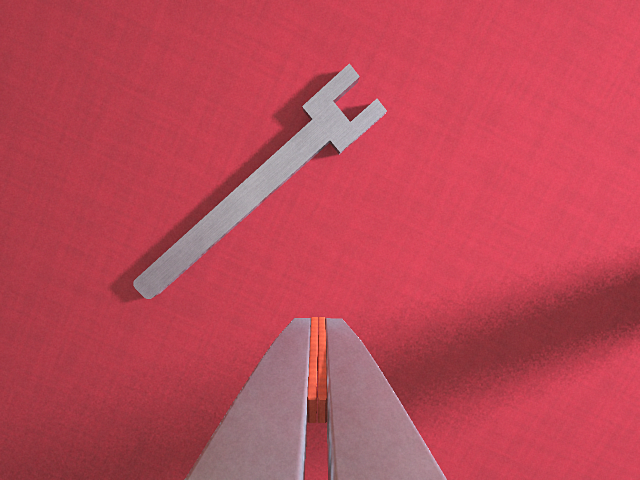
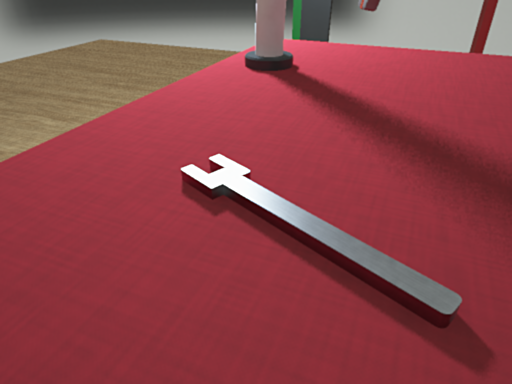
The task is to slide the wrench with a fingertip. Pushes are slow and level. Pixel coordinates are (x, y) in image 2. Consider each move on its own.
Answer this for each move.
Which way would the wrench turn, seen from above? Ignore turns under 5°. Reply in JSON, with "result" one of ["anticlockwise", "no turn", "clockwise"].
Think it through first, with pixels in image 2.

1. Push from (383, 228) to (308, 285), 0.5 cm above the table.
Center of mass: (284, 215)
Looking along the push, its line passes 5.9 cm left of the center of mass.
Pushing on the left turns it clockwise.
Answer: {"result": "clockwise"}

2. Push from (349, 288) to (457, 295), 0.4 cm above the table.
Center of mass: (284, 215)
Looking along the push, its line passes 7.0 cm right of the center of mass.
Pushing on the right turns it counterclockwise.
Answer: {"result": "anticlockwise"}
